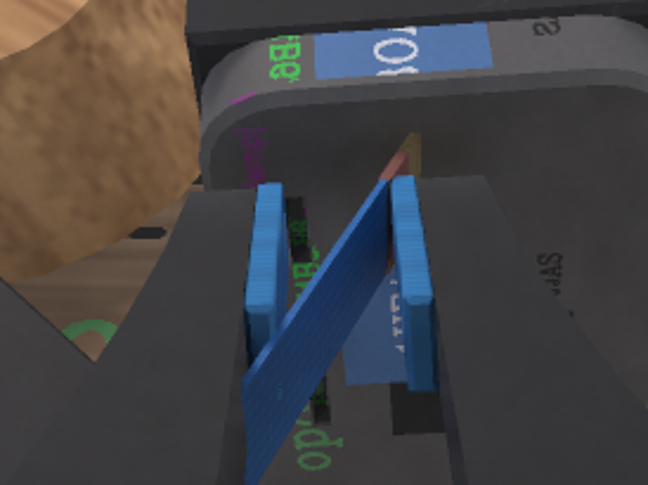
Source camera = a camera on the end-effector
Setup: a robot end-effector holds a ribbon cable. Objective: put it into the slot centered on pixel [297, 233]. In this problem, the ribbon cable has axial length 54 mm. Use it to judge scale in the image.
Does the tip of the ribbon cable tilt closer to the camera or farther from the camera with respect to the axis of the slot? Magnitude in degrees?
21.4° farther

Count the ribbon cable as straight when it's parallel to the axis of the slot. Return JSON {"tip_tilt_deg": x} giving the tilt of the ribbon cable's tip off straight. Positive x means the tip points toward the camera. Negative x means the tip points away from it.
{"tip_tilt_deg": -21.4}

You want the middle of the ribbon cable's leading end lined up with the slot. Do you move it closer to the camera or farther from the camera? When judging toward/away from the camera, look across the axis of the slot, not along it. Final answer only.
Farther

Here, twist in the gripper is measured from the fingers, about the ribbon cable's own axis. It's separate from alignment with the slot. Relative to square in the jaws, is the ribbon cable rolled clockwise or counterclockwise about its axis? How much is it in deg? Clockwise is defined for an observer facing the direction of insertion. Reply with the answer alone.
4.1° clockwise

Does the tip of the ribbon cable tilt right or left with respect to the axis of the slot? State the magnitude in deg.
21.3° right

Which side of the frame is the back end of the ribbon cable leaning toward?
Left
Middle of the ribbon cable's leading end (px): (414, 178)
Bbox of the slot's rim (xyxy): [283, 198, 311, 266]
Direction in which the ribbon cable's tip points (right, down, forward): [0.38, -0.32, 0.87]
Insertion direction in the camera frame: [-0.01, -0.65, 0.76]
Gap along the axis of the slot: 2 mm
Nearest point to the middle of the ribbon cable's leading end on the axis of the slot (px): (298, 250)
